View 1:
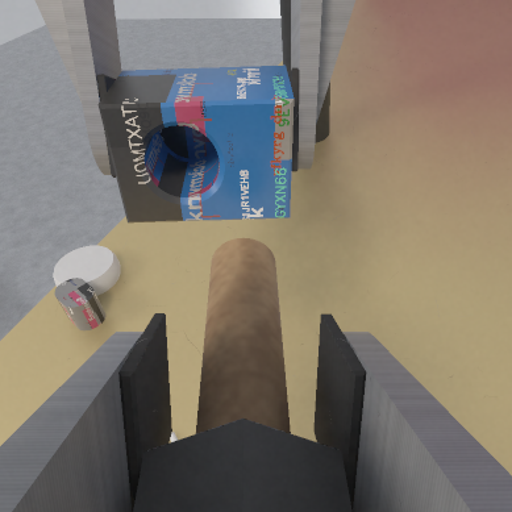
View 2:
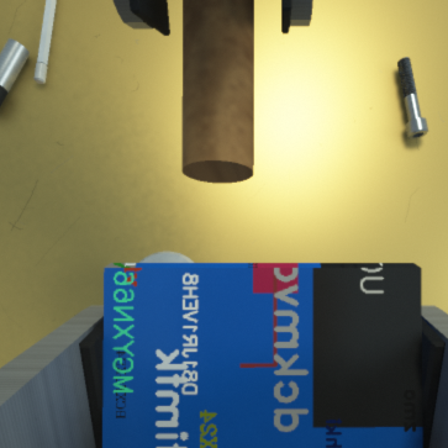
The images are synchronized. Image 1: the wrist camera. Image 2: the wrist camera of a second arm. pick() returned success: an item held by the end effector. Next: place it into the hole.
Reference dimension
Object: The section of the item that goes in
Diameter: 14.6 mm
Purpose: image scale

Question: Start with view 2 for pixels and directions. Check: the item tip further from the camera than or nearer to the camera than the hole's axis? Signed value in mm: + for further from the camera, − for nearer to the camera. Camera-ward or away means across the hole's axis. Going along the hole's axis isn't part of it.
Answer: 14.6
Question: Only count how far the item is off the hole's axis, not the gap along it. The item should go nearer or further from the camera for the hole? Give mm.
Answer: Nearer, 14.6 mm.
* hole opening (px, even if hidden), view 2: (293, 271)
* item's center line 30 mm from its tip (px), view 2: (218, 29)
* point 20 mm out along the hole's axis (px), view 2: (292, 154)
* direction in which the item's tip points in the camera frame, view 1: [-0.02, -0.68, 0.73]
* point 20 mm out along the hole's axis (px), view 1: (171, 207)
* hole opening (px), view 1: (181, 165)
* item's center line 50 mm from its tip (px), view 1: (243, 473)
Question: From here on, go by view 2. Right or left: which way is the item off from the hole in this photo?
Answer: It's off to the left.
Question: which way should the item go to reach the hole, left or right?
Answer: right
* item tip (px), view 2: (218, 172)
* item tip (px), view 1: (243, 265)
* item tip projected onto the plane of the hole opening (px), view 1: (243, 216)
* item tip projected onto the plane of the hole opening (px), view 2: (218, 276)
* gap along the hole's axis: 21.4 mm
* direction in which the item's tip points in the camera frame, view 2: [0.00, 1.00, -0.02]
